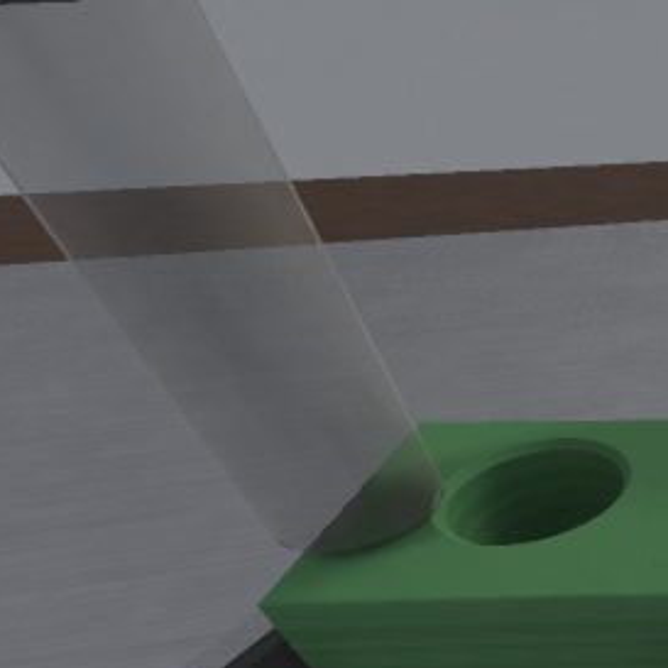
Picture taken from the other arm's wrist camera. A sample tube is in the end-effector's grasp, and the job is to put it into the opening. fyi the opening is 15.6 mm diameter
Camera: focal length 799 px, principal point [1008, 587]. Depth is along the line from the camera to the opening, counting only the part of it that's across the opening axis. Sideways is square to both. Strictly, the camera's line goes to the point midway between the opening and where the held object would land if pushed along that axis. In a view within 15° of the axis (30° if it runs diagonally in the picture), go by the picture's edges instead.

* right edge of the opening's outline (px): [616, 459]
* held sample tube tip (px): [364, 512]

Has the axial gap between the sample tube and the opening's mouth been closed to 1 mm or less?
yes
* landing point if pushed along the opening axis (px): [366, 515]
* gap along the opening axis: 0.4 mm
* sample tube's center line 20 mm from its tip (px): [231, 294]
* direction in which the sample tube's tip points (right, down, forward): [-0.06, 0.73, 0.68]
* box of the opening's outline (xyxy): [440, 442, 621, 539]

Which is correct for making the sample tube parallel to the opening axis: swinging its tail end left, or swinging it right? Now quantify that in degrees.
1° left
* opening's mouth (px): [534, 487]

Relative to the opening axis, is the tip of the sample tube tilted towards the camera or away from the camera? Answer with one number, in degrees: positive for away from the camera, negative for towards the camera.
1

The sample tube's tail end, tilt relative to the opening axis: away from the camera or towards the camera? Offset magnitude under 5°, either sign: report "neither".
neither
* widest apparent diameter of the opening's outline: 185 px
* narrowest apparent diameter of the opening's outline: 88 px
